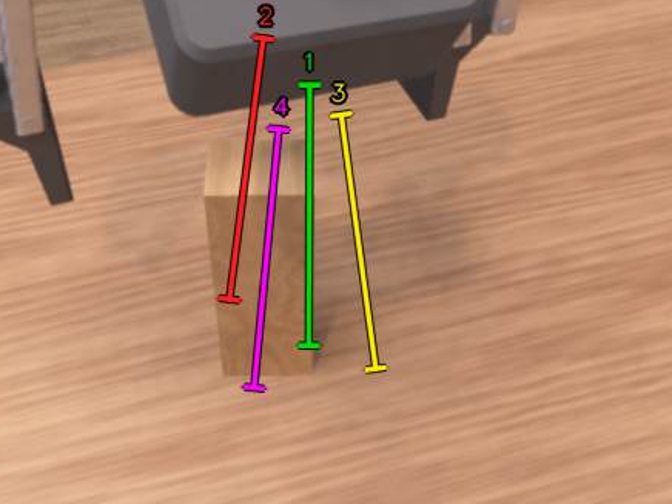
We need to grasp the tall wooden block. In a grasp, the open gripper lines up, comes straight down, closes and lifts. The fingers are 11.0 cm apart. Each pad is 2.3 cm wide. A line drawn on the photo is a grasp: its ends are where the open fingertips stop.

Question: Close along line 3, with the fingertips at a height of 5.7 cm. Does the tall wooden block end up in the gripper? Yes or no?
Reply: No
